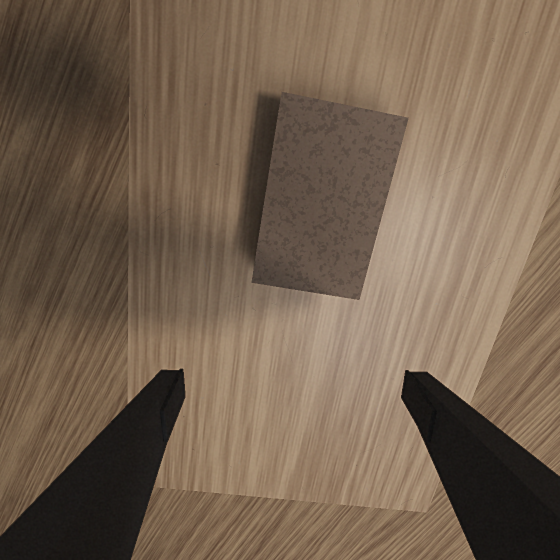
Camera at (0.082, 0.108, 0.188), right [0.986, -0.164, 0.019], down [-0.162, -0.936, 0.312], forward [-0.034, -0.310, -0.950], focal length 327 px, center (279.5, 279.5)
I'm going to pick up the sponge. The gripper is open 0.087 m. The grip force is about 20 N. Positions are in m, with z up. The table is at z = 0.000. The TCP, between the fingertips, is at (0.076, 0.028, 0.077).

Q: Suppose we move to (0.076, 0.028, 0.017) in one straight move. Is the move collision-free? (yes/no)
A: yes

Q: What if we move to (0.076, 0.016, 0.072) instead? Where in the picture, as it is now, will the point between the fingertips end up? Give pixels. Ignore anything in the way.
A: (298, 400)

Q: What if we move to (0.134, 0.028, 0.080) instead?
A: (441, 365)

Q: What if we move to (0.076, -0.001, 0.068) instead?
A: (303, 426)

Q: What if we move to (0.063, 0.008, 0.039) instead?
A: (270, 375)

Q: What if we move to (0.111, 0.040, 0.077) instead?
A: (378, 344)

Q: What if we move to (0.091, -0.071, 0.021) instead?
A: (333, 454)

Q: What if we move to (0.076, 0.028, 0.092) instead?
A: (297, 409)

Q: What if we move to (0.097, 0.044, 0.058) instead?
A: (333, 320)
